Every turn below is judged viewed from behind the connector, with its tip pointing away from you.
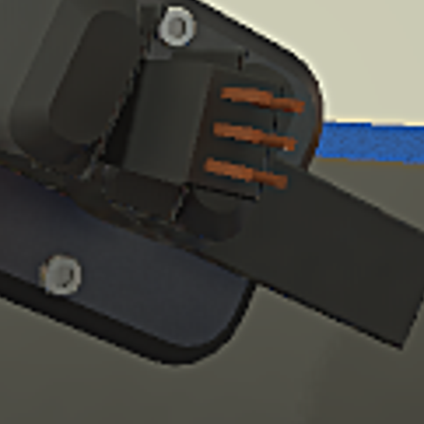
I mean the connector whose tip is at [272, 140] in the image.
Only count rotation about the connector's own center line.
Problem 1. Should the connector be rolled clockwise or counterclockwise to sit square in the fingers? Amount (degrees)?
12° counterclockwise
